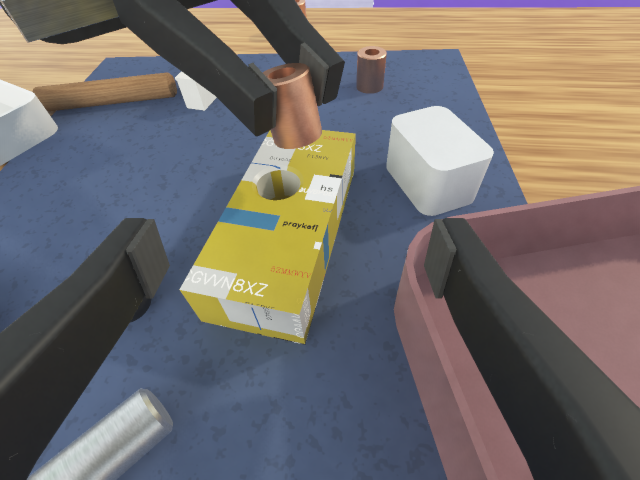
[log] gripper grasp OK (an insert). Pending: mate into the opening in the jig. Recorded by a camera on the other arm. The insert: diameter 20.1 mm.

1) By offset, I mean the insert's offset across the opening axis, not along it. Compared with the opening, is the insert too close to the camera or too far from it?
Too close
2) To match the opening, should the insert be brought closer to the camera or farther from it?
Farther
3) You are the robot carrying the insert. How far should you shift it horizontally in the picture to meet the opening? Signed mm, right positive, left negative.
-11.5 mm
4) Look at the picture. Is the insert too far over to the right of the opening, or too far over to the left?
right
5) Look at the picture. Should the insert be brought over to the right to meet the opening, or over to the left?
left
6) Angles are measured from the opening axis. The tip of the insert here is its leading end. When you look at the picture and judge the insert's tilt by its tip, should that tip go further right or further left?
The tip should go further left.
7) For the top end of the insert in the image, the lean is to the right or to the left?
left
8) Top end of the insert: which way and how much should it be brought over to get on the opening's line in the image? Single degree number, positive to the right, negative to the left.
7°
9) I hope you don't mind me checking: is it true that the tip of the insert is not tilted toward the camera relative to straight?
No
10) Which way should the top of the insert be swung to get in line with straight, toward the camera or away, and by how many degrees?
Toward the camera, 9°
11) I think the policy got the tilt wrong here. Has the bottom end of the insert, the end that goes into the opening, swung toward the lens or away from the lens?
toward
